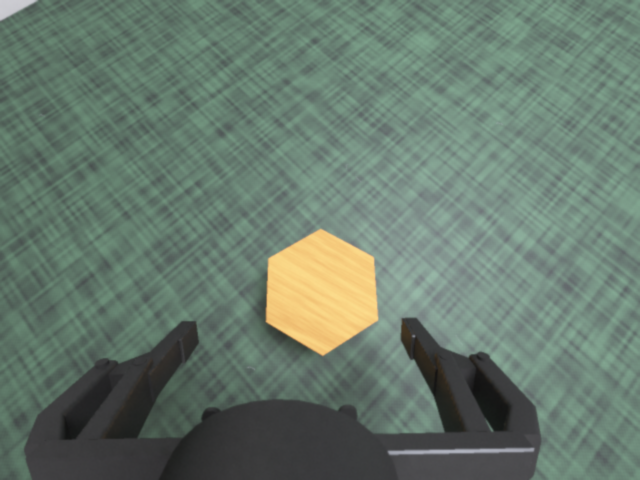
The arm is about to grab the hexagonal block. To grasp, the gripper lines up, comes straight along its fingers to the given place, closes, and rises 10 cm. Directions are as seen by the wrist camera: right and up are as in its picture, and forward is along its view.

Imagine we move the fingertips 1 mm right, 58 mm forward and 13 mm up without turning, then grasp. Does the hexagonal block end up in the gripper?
Yes

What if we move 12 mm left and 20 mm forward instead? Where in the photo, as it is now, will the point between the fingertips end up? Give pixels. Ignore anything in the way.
(281, 319)

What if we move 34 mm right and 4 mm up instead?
(364, 322)

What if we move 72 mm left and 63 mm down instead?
(163, 449)
